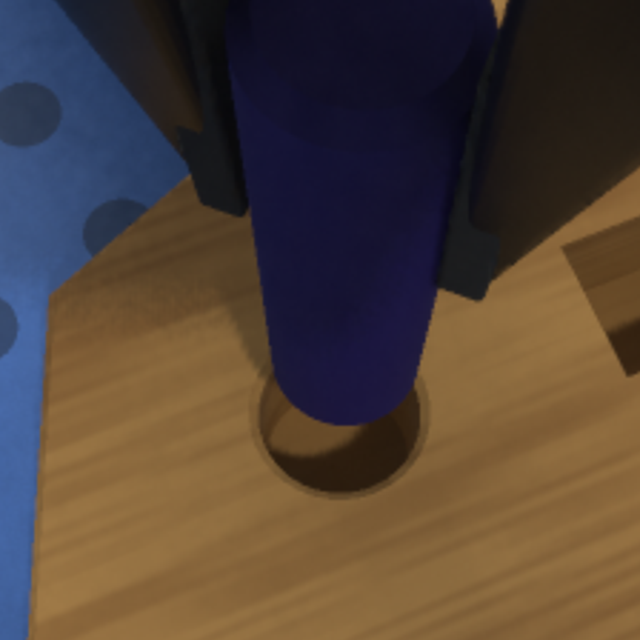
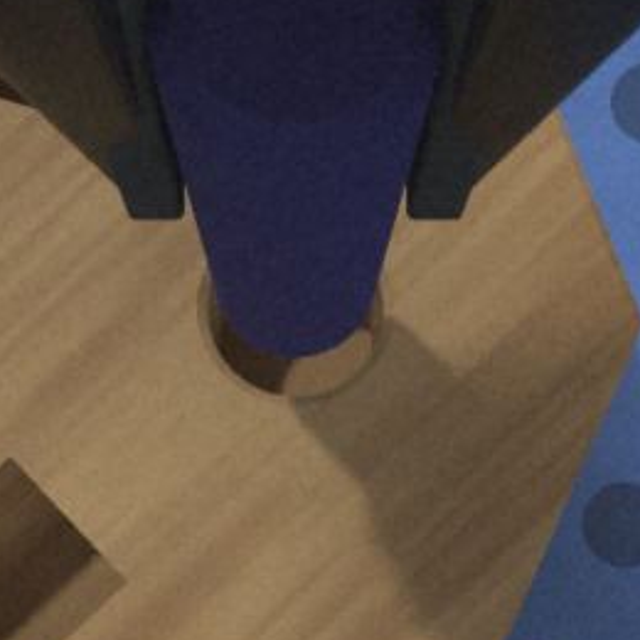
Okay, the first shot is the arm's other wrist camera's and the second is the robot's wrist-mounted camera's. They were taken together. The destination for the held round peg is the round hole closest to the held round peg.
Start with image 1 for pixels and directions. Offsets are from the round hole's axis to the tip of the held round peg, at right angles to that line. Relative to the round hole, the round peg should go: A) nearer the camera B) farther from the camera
A
